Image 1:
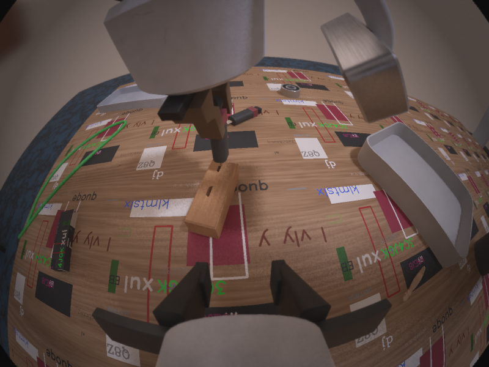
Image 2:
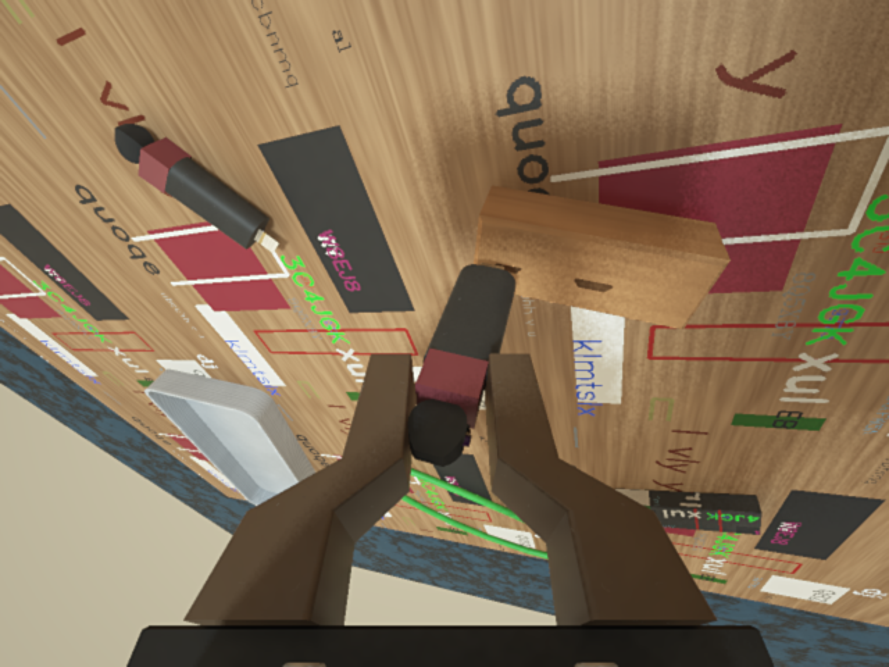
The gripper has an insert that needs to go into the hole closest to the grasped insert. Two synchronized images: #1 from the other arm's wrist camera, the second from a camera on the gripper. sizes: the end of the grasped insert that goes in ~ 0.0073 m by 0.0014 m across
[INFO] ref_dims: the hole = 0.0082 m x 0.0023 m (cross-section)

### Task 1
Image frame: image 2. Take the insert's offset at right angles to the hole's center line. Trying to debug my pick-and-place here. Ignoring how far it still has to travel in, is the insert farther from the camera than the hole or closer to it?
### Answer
Closer
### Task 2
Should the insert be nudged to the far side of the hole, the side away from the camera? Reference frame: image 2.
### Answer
Yes
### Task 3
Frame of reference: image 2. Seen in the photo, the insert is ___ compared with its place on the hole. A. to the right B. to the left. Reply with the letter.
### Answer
B
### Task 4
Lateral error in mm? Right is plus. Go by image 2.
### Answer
-4.8 mm
